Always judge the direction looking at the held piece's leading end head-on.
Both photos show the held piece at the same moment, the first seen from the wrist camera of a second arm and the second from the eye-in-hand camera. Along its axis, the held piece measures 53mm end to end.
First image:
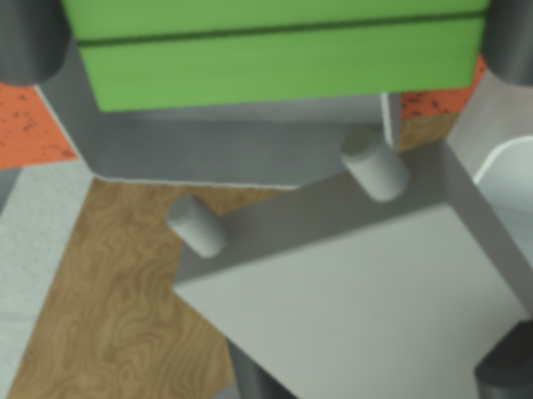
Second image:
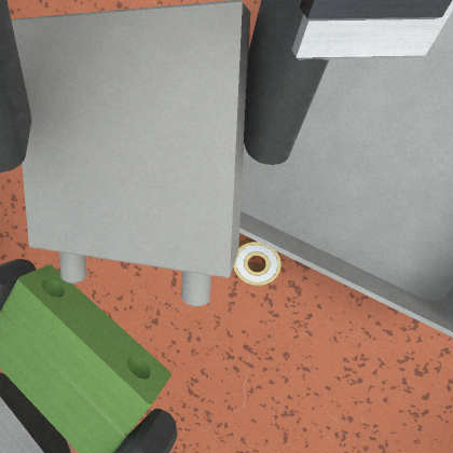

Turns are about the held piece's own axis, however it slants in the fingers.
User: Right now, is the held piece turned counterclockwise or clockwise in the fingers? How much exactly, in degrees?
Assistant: Counterclockwise, 24°
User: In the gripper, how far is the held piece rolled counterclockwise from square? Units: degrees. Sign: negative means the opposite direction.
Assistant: 24
